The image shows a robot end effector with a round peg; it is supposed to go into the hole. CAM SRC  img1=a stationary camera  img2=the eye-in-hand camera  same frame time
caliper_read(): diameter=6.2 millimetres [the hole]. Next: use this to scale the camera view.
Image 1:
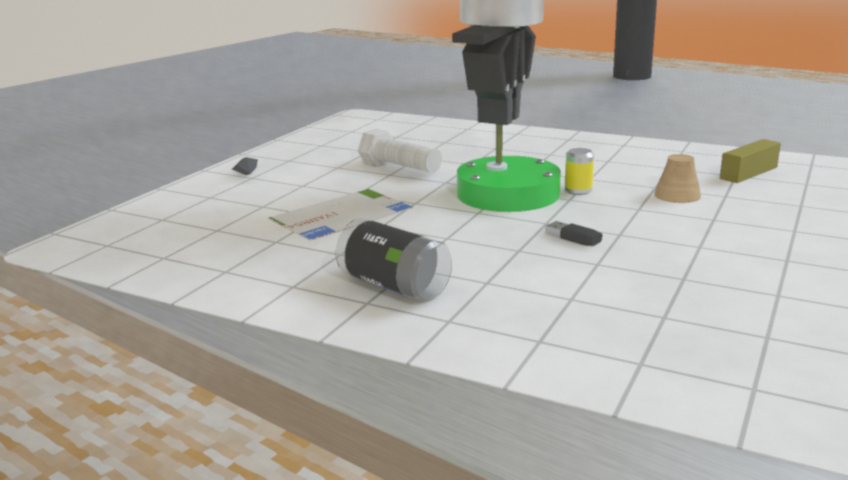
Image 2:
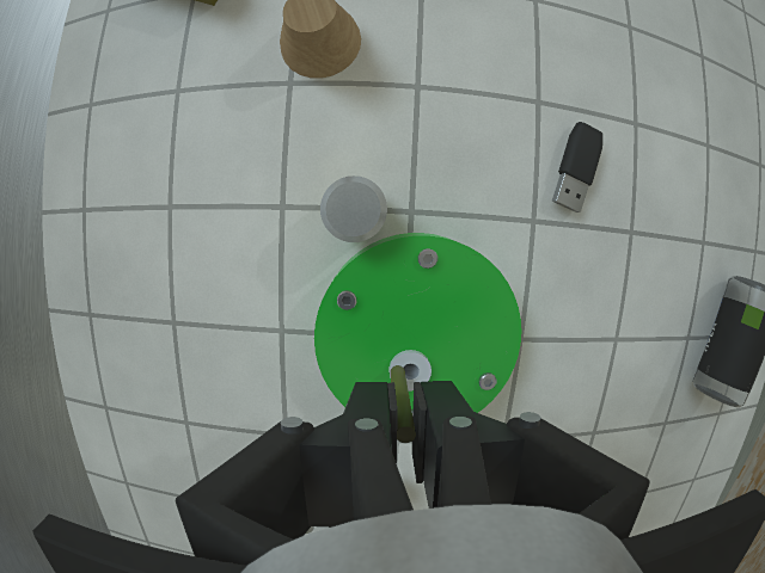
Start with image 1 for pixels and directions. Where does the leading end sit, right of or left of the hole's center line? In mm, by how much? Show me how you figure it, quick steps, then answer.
Leading end at [499, 162], hole at [496, 164]
Gap along the axis ≈ 0.2 mm
Pushed straight in, it lands at [499, 162]
Its miss has a component of 2.3 px right
Scale that way ≈ 1.38 px/mm
Offset = 2.3 / 1.38 = 1.7 mm
Answer: Right, 1.7 mm
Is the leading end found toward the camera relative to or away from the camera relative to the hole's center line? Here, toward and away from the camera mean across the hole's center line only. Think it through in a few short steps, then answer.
Image 1: leading end at [499, 162], hole at [496, 164]
Image 2: leading end at [397, 372], hole at [410, 372]
Let g be the gap along the axis, d the offset away from image 1's camera, and s the offset to the right in image 1
s ≈ 1.7 mm
In image 1 it looks 1.4 mm out along the axis: 0.95 g + 0.3 d = 1.4
In image 2 it looks -4.4 mm across the axis (right is positive): -0.99 d - 0.14 s = -4.4
Solving: g = 0.1 mm, d = 4.2 mm
Answer: Away
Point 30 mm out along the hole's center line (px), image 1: [496, 124]
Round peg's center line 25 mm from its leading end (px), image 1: [499, 129]
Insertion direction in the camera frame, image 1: [0.03, 0.92, 0.39]
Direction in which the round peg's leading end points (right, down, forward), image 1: [0.03, 0.92, 0.39]
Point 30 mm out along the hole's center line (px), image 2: [418, 412]
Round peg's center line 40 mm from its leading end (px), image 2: [405, 431]
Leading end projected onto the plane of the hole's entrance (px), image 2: [397, 371]
